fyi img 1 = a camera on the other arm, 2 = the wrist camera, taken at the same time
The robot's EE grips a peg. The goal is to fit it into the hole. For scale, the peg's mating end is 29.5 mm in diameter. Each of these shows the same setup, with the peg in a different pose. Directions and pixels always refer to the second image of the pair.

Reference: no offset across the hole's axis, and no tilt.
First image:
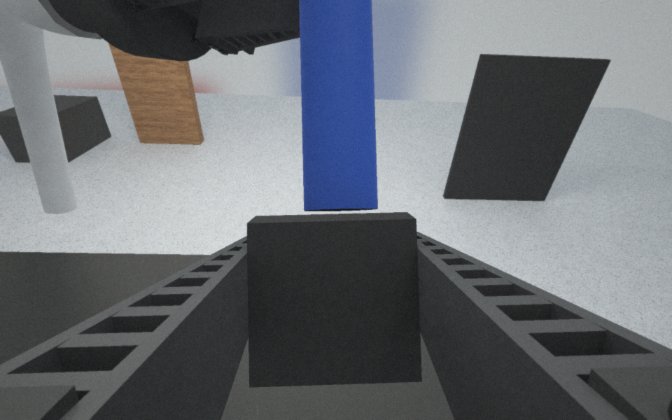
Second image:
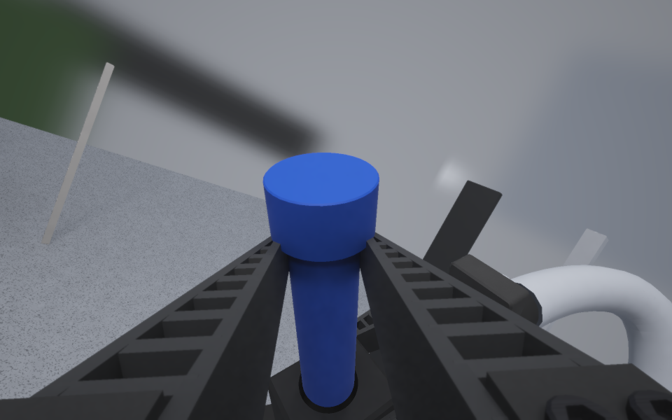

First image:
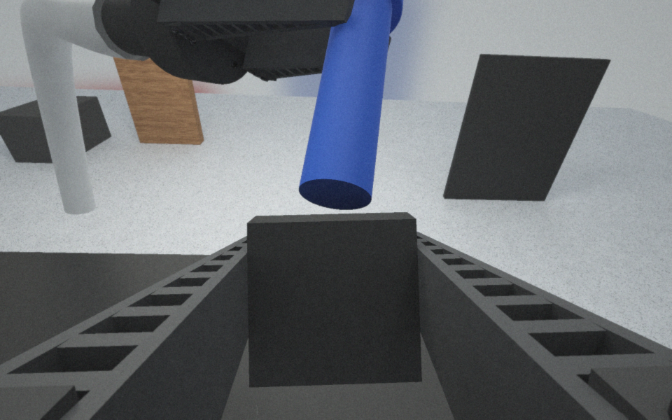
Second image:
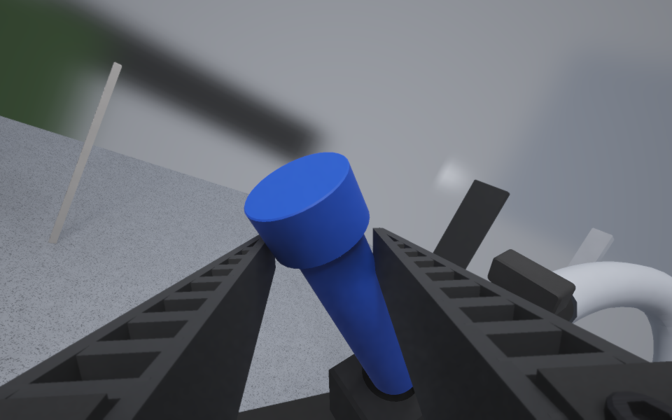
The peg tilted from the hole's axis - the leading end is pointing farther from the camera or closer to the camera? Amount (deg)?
farther, 9°
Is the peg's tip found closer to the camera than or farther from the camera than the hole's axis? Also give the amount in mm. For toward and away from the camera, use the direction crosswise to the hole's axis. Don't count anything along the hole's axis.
closer, 1.7 mm
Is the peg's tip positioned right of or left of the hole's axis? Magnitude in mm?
right, 1.5 mm
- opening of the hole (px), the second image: (390, 371)
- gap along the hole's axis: 7.7 mm

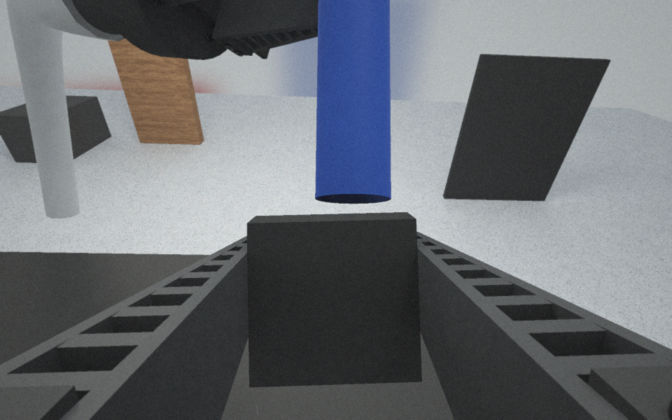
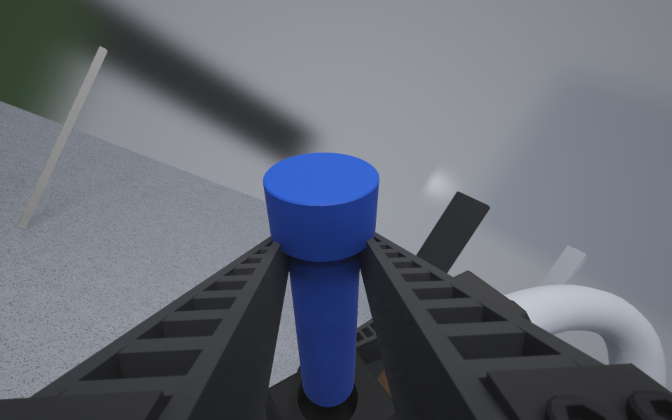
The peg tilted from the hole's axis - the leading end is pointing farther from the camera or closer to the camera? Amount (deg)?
farther, 1°
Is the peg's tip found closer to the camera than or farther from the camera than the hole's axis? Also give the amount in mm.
farther, 5.5 mm
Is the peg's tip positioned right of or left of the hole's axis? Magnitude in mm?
left, 0.6 mm
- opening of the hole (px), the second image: (327, 395)
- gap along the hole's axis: 6.0 mm

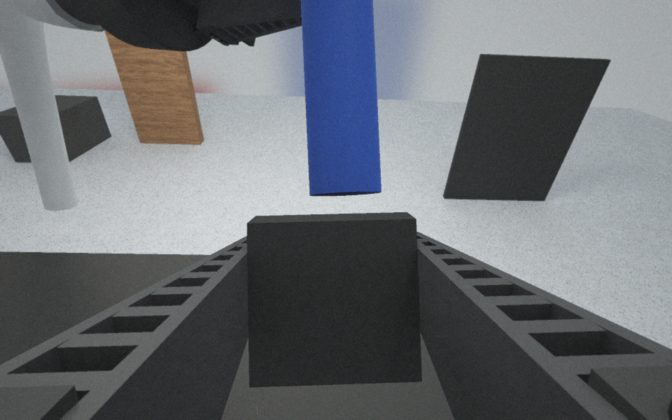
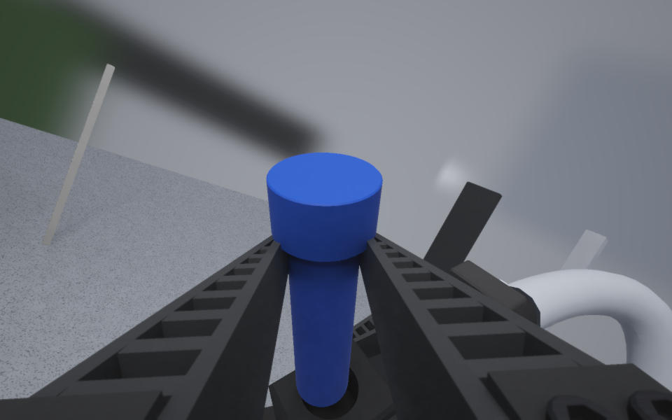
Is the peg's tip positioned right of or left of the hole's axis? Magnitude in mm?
left, 4.1 mm
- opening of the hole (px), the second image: (329, 387)
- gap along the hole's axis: 8.7 mm

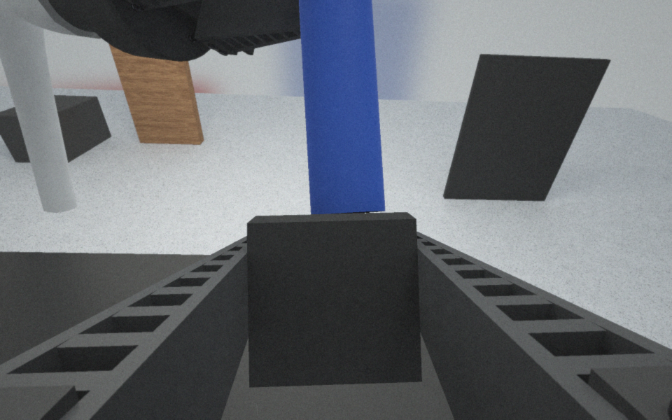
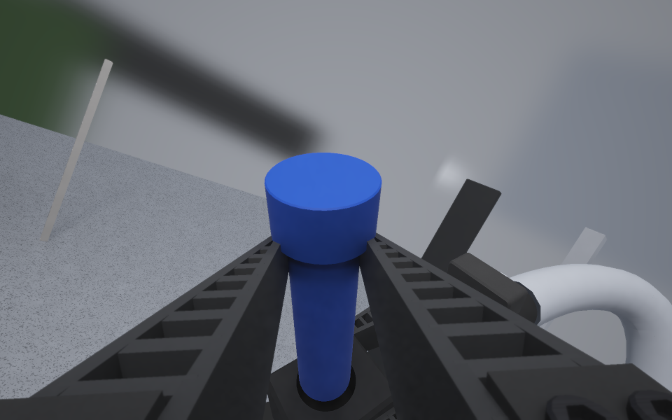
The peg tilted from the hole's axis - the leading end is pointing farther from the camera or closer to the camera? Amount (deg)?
farther, 2°
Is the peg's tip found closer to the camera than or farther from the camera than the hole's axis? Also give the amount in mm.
farther, 2.7 mm
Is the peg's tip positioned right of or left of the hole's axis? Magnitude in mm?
left, 0.8 mm
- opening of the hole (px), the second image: (326, 379)
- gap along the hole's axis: 0.6 mm
